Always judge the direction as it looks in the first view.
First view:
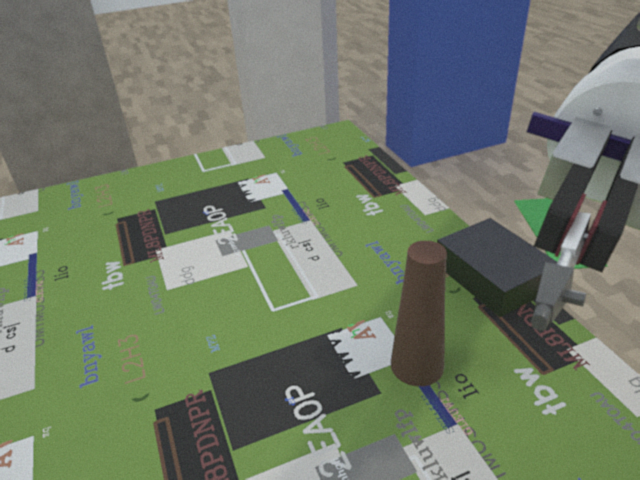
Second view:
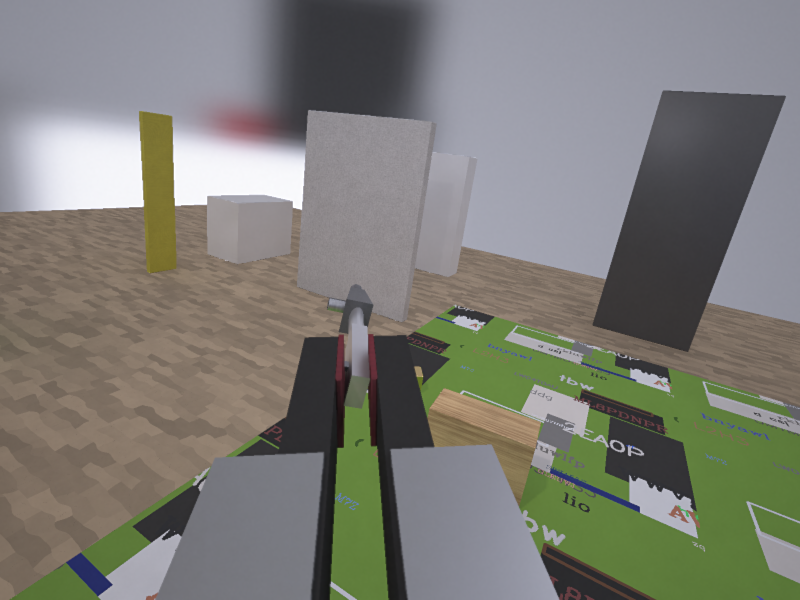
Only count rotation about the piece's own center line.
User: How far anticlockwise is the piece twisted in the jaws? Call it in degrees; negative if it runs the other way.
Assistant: 13
